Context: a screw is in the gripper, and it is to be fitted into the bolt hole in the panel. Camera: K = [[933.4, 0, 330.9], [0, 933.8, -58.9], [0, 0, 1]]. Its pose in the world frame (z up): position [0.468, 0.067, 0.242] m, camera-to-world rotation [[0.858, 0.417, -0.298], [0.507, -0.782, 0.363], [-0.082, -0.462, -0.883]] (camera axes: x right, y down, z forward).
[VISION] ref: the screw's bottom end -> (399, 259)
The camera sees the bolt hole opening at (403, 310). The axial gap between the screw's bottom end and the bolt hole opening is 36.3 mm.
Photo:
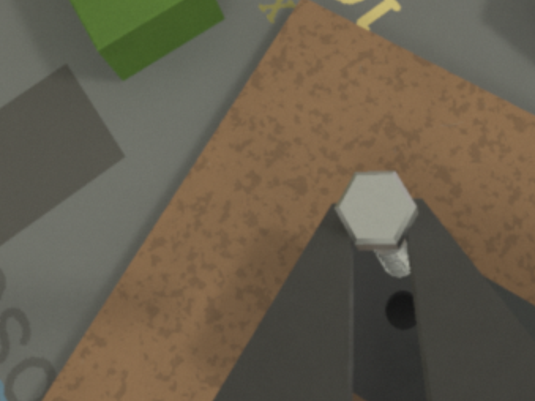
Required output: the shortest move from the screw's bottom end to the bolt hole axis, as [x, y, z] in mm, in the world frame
[2.2, -3.6, 0.0]
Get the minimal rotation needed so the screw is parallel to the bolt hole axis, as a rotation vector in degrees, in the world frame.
[-2, 3, 0]
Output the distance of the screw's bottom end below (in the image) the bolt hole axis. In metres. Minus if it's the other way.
-0.0042
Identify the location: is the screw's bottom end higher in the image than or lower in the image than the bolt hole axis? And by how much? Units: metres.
higher, 0.0042 m
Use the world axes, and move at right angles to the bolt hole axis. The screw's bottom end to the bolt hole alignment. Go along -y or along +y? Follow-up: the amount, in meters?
-y, 0.0036 m
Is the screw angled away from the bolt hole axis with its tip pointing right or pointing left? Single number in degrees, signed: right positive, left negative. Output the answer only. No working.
+3.2
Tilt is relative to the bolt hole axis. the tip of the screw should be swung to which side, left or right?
left
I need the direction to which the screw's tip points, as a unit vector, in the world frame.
[0.05, 0.03, -1.00]
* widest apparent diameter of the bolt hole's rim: 39 px
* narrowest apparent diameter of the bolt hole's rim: 36 px
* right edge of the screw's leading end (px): (416, 258)
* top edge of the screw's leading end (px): (398, 241)
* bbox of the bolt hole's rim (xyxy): [385, 290, 421, 329]
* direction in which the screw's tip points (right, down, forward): [0.14, 0.46, 0.88]
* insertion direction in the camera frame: [0.08, 0.46, 0.88]
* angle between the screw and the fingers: 32.3°
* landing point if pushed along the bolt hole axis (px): (402, 288)
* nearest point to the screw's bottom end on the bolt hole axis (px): (400, 285)
